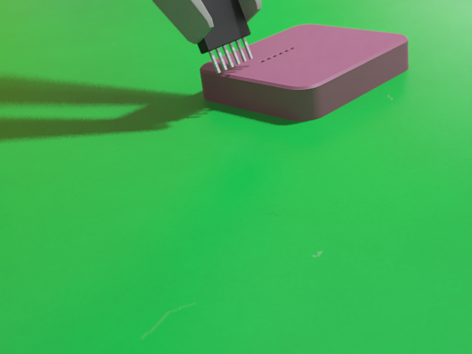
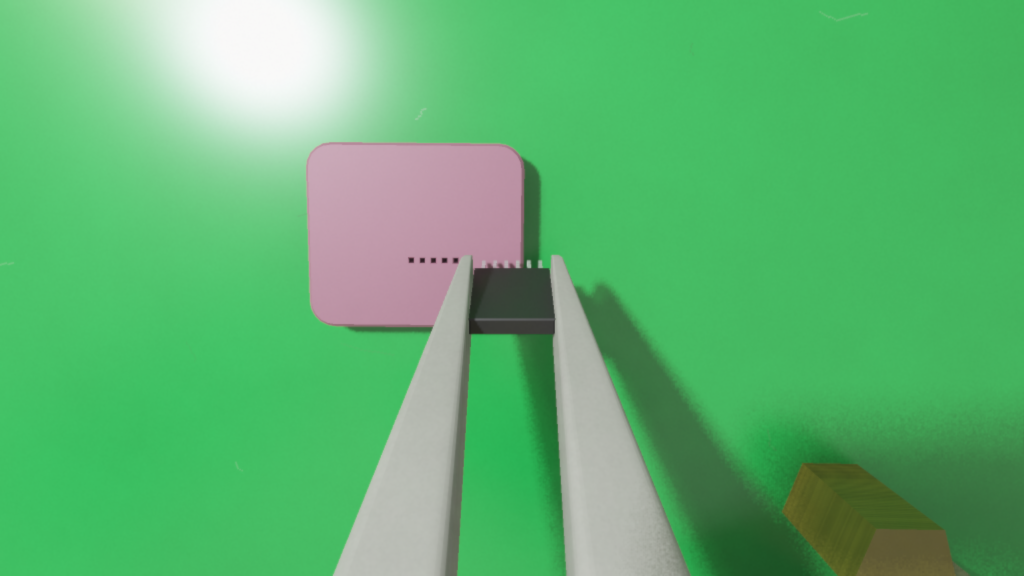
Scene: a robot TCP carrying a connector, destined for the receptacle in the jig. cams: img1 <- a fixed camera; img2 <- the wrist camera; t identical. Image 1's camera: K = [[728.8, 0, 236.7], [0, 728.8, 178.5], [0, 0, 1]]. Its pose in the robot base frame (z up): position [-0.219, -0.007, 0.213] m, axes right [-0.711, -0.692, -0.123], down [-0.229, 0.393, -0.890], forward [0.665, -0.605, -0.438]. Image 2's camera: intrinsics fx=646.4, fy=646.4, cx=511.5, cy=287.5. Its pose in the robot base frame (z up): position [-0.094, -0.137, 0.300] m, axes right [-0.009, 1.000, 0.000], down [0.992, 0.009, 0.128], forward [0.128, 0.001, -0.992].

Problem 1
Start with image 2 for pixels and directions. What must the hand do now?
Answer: Tilt the connector's rear end 21° up in the image, pivoting on its tip. Move the connector 16.7 mm left. Then guide it straight in.
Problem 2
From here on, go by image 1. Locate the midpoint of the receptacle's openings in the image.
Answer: (277,54)
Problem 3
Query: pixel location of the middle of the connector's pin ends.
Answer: (235,65)
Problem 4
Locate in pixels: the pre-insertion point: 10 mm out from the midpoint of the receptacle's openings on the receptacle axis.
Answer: (273,20)
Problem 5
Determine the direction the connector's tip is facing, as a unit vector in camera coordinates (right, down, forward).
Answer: [0.37, 0.91, 0.17]
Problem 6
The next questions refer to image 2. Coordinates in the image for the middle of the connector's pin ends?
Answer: (512,262)
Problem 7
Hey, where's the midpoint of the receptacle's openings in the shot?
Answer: (439,260)
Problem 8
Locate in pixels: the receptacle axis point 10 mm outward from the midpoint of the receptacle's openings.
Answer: (433,264)
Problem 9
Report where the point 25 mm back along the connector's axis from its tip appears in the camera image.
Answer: (511,319)
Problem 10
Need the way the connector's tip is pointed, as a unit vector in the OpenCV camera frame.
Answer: [0.00, -0.47, 0.88]
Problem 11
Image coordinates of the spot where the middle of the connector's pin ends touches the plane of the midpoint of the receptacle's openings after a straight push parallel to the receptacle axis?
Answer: (512,261)
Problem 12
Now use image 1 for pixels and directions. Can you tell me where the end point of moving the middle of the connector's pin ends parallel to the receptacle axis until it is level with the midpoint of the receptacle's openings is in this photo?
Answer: (236,72)
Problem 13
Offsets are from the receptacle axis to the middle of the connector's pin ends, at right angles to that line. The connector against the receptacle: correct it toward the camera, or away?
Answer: away
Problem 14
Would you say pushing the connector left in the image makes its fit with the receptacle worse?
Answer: Yes
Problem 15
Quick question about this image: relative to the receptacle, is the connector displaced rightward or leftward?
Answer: It's displaced leftward.
